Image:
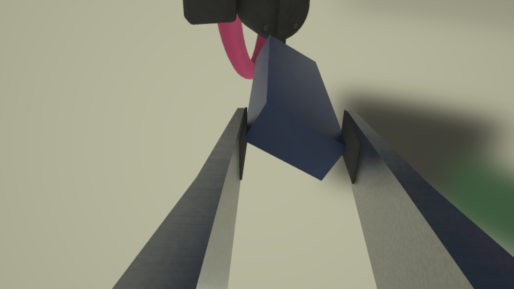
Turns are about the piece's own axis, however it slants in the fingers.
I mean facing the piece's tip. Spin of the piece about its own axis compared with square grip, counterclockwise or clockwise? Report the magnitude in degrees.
29° counterclockwise
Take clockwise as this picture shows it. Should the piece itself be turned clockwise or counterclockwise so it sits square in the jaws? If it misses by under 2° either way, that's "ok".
counterclockwise
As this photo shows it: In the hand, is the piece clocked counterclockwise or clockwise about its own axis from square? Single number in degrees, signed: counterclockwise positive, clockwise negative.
-29
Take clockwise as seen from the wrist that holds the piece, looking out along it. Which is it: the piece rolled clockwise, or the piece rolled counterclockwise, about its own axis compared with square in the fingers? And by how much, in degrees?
29° clockwise
